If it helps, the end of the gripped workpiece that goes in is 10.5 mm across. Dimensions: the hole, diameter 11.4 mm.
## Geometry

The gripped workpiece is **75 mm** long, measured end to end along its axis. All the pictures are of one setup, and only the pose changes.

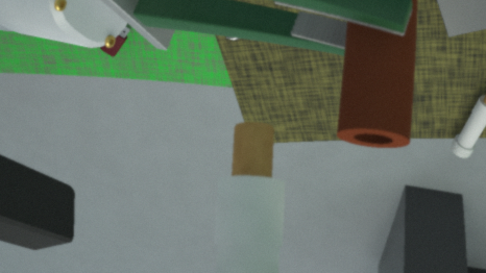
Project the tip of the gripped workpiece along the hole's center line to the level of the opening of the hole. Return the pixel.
(255,114)

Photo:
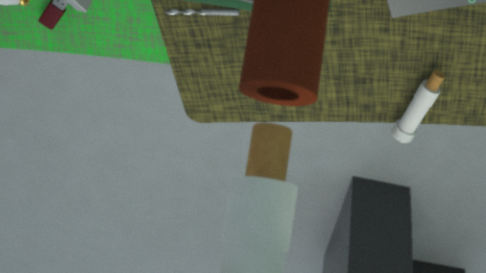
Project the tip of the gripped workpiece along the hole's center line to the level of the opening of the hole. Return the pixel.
(277,93)

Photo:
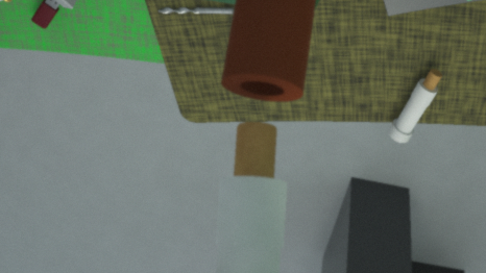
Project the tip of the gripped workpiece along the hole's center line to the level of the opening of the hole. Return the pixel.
(261,95)

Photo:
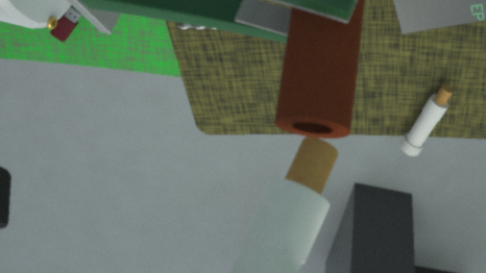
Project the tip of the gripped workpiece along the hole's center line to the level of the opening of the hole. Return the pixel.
(323,128)

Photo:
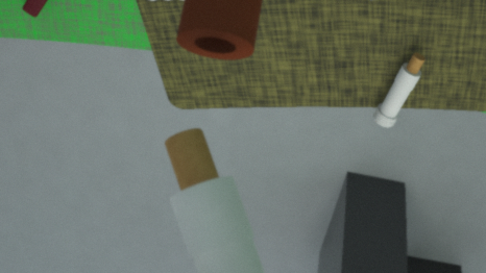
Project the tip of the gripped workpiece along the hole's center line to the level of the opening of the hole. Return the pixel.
(199,45)

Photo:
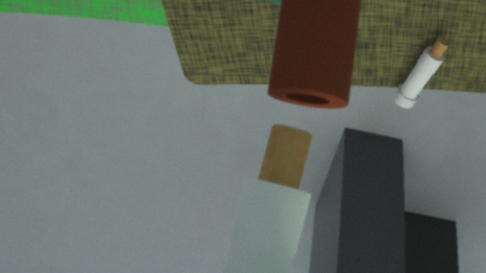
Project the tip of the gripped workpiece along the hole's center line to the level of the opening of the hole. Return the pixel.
(297,96)

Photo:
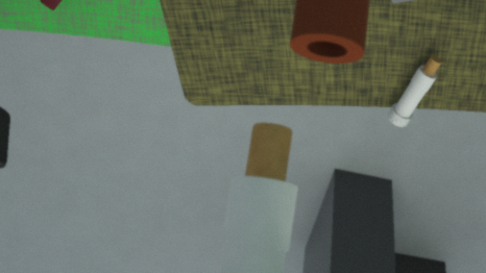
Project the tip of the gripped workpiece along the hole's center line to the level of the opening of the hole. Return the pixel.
(286,37)

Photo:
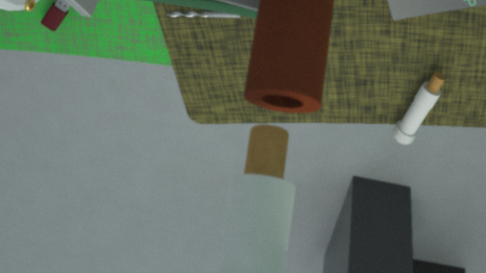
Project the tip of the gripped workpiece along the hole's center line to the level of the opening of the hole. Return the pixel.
(274,102)
